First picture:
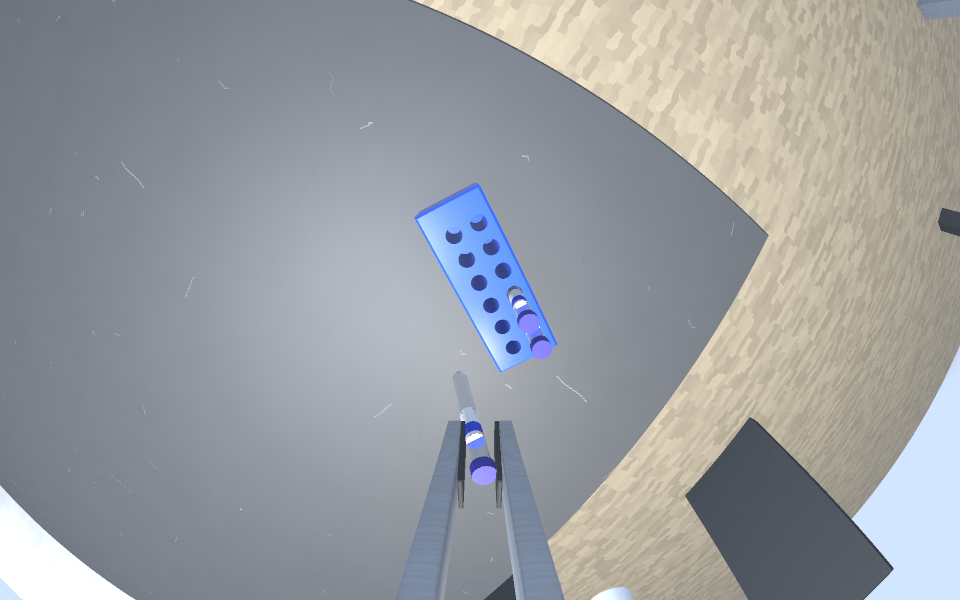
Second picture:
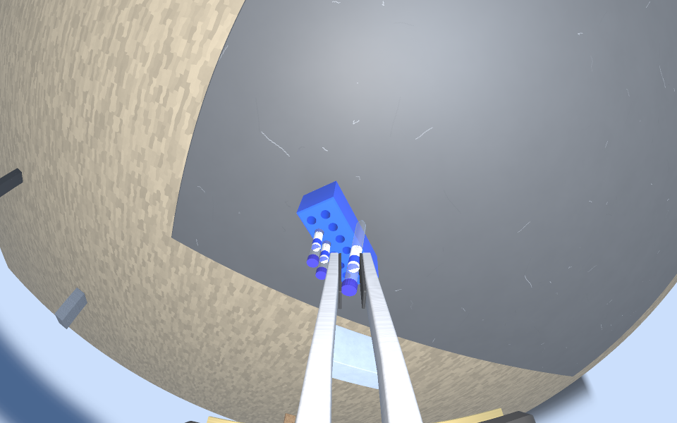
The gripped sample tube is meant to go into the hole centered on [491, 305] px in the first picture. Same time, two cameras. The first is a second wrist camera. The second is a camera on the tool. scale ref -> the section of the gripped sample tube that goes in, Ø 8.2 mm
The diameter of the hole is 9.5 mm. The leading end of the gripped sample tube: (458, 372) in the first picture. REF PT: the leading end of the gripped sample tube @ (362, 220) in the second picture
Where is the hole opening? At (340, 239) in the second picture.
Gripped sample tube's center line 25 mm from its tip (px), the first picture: (464, 395)
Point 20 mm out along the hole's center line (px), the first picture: (494, 317)
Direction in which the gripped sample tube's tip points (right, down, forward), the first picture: [-0.17, -0.31, 0.94]
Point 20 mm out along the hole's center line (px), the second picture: (338, 251)
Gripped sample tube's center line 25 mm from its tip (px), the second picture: (359, 237)
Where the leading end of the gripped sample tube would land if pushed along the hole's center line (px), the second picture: (361, 210)
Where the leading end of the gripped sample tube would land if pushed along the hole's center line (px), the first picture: (457, 357)
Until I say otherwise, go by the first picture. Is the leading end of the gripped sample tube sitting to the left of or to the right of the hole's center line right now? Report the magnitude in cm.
Left, 2.33 cm
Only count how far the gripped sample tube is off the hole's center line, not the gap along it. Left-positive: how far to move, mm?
-23.3 mm
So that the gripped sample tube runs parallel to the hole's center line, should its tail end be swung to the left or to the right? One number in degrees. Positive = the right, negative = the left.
-6.0
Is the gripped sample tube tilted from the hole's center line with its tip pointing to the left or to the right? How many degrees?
Left, 6.0°
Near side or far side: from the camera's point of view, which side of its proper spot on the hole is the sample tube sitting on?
Far side
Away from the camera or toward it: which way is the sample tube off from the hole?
away
